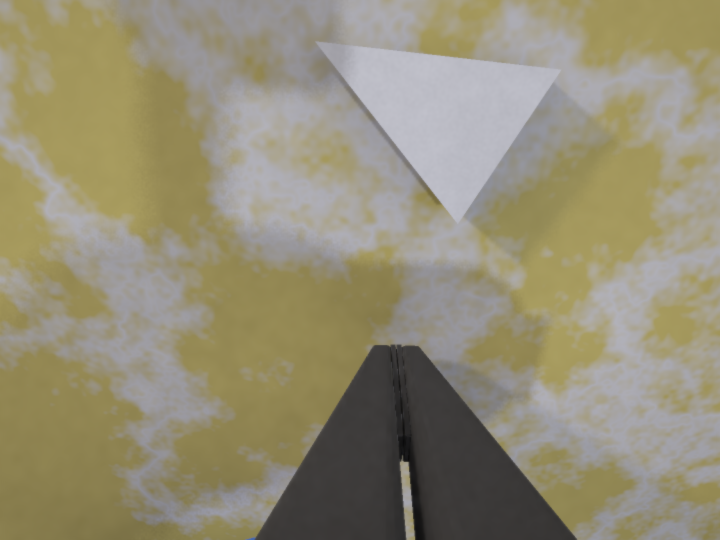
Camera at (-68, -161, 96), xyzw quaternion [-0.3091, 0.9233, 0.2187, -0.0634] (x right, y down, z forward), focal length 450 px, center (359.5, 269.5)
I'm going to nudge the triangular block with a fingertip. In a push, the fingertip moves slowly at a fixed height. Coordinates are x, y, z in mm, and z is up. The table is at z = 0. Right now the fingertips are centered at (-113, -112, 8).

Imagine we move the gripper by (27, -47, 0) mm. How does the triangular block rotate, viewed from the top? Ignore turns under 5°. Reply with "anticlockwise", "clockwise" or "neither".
anticlockwise
